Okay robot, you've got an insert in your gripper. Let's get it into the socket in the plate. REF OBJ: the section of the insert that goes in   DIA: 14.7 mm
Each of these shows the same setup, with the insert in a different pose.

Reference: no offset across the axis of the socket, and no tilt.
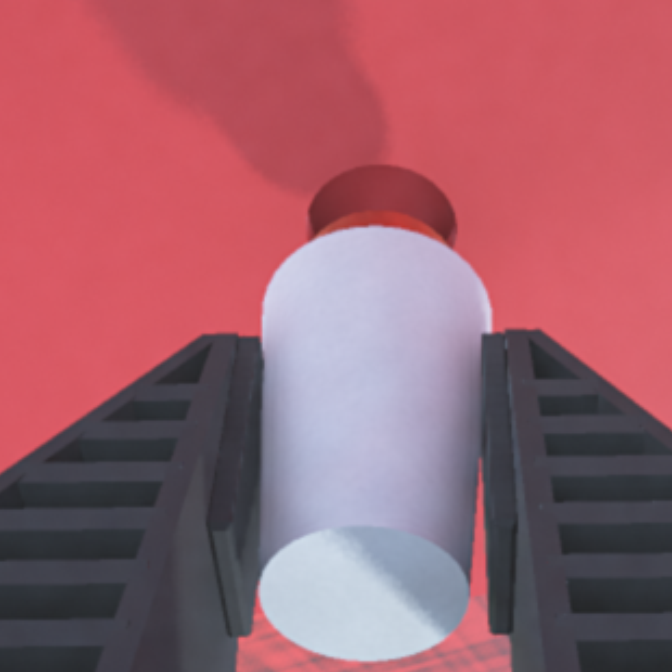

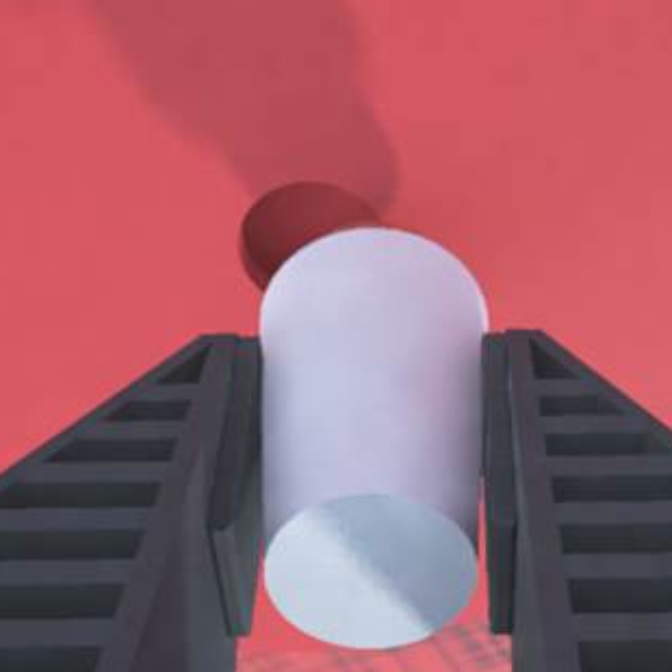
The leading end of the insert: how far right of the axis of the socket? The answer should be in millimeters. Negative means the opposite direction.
6.3

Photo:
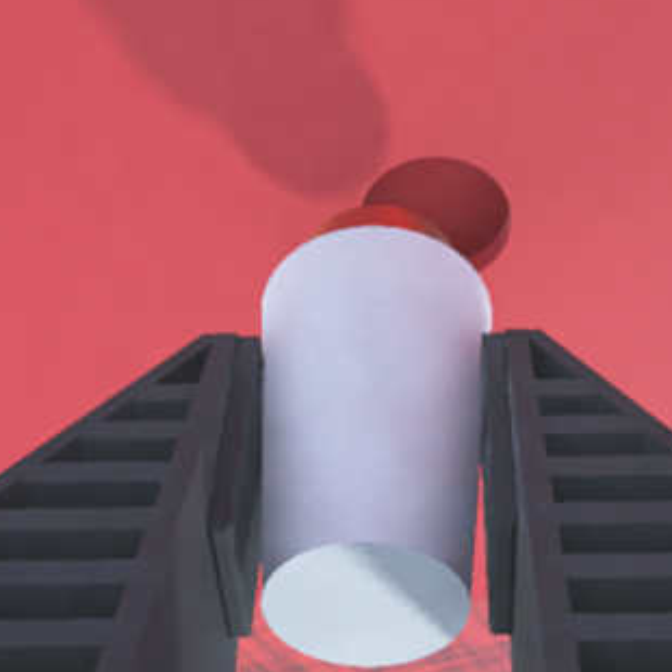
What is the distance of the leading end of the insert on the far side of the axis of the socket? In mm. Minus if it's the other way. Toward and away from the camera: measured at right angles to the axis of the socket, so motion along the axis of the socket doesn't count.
0.3
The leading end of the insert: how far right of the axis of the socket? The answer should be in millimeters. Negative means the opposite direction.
-5.4

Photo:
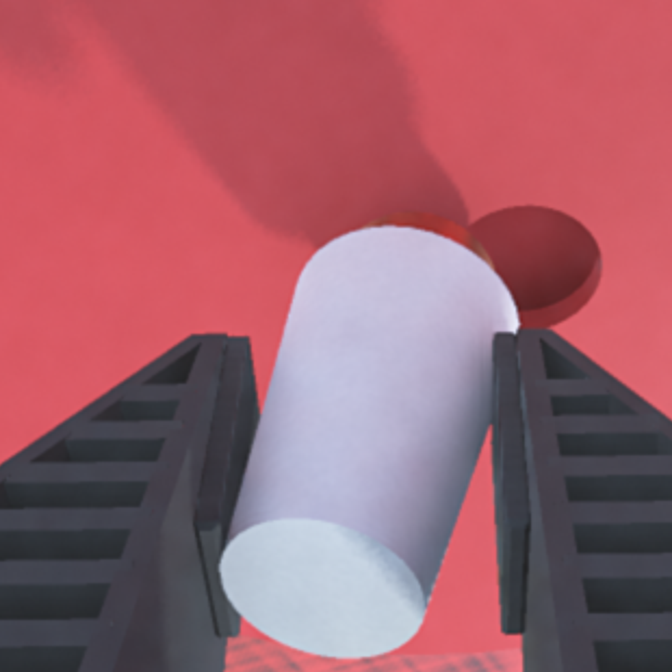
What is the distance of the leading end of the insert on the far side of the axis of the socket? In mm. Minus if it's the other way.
-1.3
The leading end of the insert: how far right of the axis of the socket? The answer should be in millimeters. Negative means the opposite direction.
-9.9

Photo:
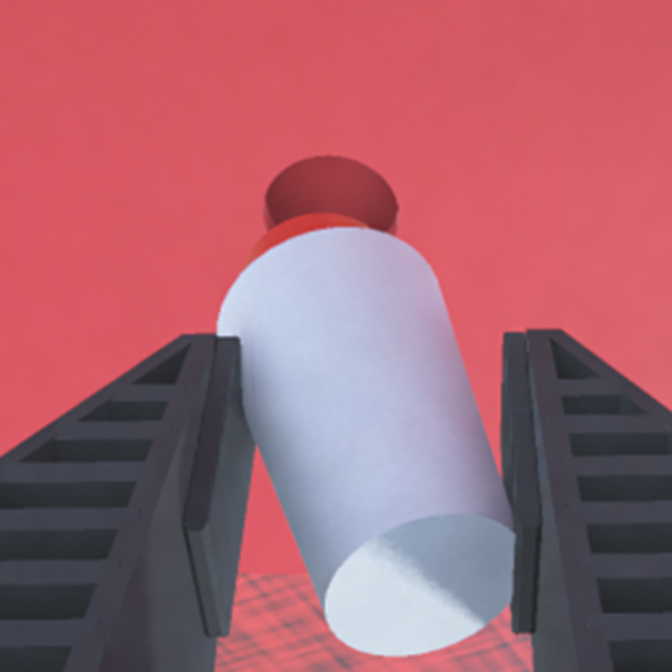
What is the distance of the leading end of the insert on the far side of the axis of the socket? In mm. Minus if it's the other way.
-6.4
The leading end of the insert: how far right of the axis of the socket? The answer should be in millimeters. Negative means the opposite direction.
-1.1

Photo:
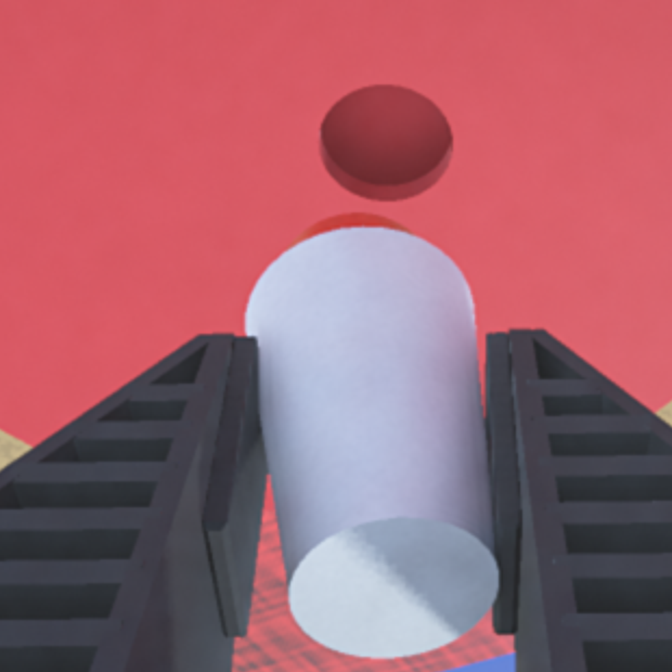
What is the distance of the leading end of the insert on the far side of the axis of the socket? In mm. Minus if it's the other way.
-1.6
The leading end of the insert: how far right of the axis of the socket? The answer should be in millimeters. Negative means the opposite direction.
-2.4

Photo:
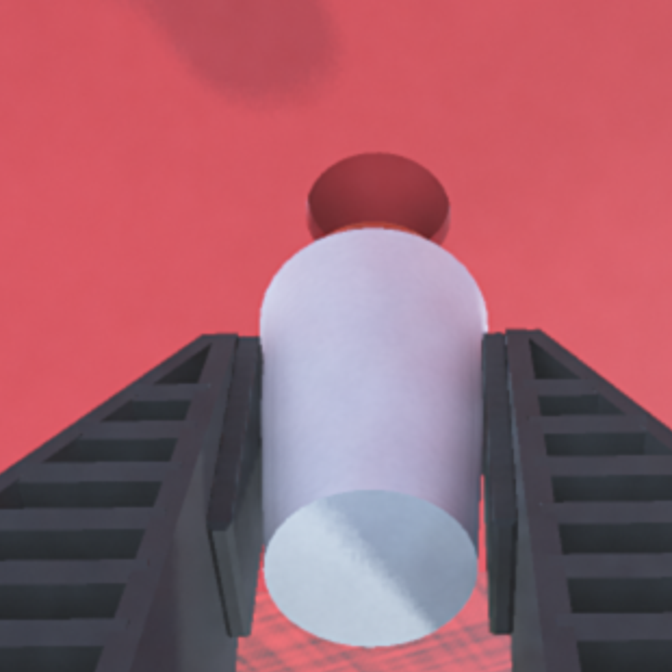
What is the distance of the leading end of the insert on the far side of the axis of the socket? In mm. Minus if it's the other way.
0.0
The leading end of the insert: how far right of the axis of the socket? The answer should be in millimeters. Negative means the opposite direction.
0.0

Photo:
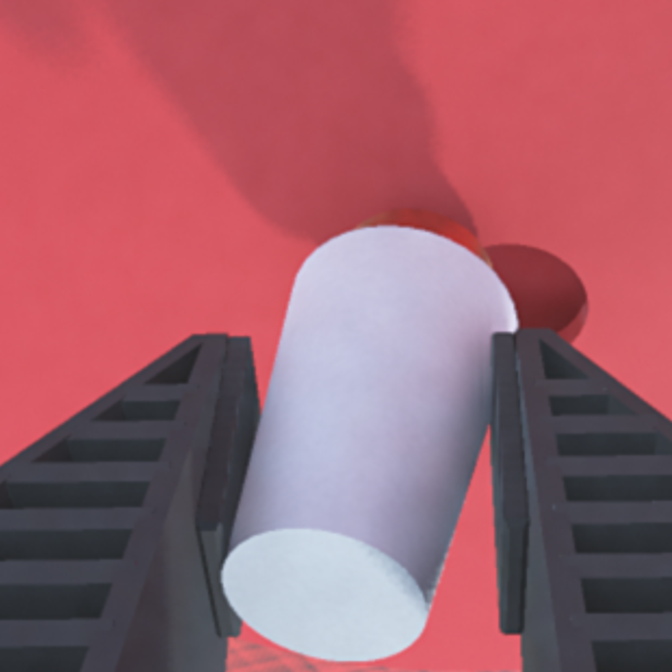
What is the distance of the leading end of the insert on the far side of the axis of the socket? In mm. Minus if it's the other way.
-4.0
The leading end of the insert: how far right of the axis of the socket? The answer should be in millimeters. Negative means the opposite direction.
-9.2
